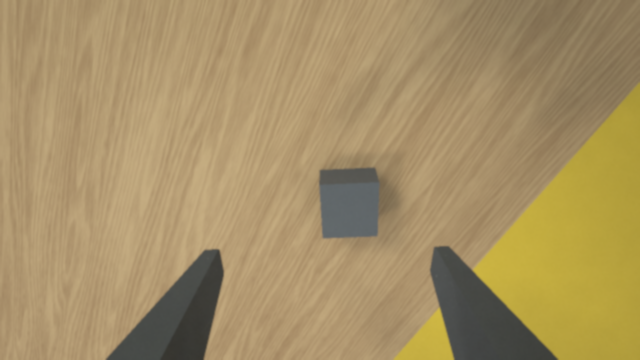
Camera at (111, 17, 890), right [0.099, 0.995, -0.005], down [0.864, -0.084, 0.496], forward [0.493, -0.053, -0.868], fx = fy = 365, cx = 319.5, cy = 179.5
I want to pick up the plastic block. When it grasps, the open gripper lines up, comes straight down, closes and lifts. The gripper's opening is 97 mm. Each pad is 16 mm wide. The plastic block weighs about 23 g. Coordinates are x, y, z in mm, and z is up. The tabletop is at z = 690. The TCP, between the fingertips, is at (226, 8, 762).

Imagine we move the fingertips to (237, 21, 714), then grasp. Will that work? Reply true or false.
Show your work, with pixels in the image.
Open fingertips: (268, 217) and (433, 214)
Their height above the table: 24 mm
Way in: clear.
Between the pads: nothing. They close 6 mm short of it.
Answer: false
